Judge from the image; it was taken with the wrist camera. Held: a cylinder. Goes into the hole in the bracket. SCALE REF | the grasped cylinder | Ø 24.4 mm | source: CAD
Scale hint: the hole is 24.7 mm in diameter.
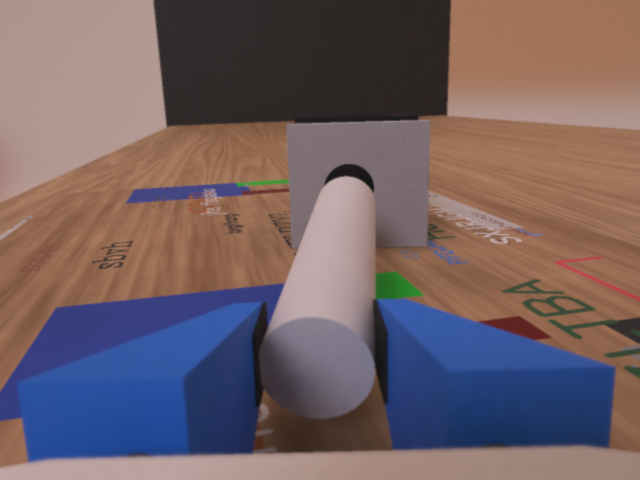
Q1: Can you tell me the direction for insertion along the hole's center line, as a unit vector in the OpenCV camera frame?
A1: [0.05, -0.26, 0.96]
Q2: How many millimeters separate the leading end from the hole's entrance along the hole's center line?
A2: Unclear from nearly end-on: probably 20 to 47 mm. A side view would settle it.
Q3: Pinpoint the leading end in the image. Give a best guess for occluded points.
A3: [346, 205]
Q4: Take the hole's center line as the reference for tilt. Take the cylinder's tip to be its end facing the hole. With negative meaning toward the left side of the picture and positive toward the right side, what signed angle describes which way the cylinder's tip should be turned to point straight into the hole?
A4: -3°
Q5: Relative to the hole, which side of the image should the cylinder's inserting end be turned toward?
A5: Left
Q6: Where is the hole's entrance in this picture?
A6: [349, 189]
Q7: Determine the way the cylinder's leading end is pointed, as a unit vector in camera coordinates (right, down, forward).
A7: [0.10, -0.34, 0.93]
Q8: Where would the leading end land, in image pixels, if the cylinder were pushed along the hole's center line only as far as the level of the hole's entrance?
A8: [346, 189]
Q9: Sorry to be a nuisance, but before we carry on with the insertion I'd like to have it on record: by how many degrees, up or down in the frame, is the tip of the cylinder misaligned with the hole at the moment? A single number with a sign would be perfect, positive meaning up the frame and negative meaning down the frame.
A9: +5°
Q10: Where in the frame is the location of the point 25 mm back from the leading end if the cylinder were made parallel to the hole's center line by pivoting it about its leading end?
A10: [346, 218]
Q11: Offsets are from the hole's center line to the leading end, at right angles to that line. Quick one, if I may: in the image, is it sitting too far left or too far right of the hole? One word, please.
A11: left
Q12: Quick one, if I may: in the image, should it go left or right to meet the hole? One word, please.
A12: right
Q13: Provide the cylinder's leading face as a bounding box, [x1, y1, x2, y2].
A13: [317, 176, 375, 232]
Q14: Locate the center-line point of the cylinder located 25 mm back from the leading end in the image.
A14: [342, 223]
